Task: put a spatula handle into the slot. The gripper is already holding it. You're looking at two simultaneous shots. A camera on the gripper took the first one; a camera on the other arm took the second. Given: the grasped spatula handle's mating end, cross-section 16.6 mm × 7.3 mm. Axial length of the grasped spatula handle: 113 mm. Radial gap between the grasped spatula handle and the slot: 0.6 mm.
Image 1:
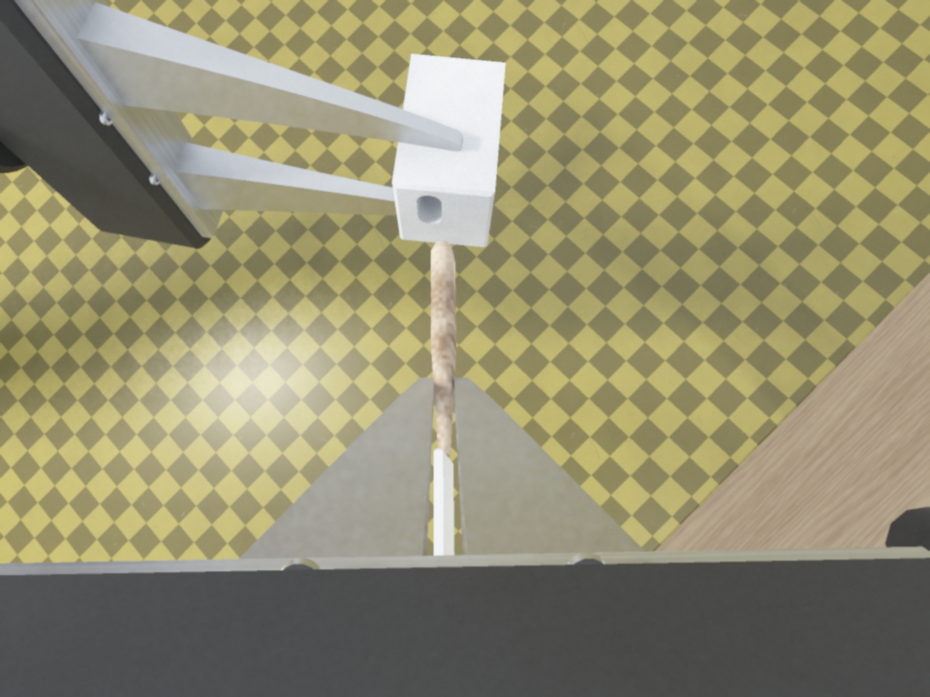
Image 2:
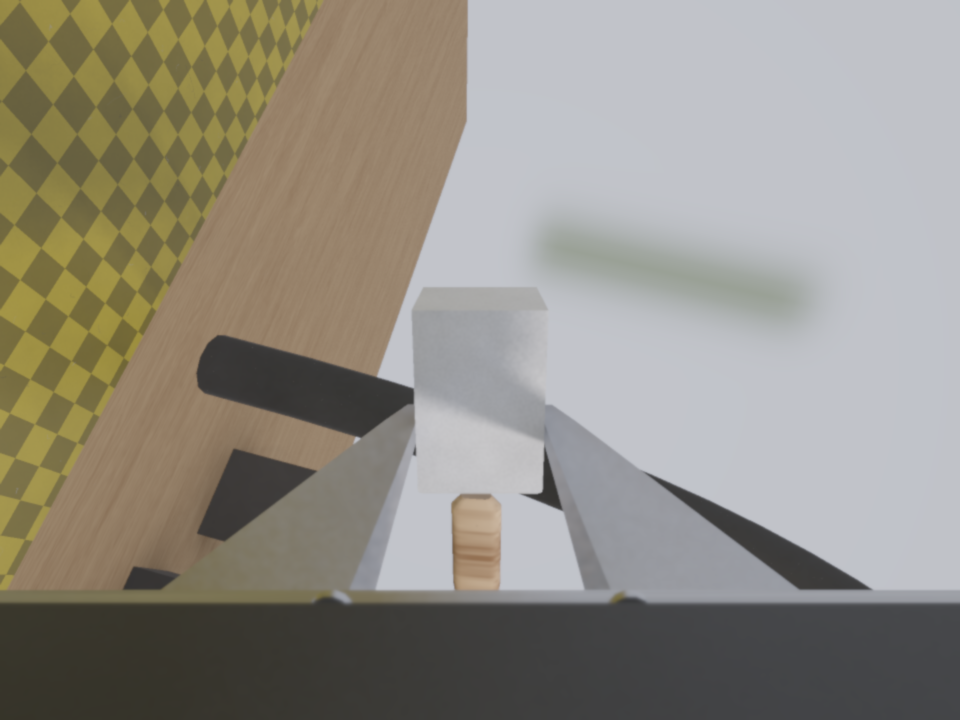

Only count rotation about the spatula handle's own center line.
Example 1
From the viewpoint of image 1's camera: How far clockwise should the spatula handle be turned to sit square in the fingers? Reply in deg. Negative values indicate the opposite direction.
+6

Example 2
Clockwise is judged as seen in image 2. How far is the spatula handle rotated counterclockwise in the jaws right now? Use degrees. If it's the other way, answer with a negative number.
-6

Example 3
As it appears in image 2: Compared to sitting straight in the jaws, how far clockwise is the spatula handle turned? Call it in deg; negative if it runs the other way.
+6

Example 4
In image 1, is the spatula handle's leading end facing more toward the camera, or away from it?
away
